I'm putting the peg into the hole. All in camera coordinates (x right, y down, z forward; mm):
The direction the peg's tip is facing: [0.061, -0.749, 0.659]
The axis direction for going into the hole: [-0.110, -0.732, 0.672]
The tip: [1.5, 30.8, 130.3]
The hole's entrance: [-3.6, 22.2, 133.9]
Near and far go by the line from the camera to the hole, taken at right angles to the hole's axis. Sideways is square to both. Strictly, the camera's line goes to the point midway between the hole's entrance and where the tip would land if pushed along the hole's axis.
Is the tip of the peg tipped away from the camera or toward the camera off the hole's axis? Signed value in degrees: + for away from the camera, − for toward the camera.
-0.7
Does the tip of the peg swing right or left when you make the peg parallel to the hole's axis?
left
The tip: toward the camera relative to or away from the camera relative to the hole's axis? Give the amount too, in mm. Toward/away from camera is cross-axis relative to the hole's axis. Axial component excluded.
away, 3 mm
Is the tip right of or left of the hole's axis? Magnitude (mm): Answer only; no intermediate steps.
right, 4 mm
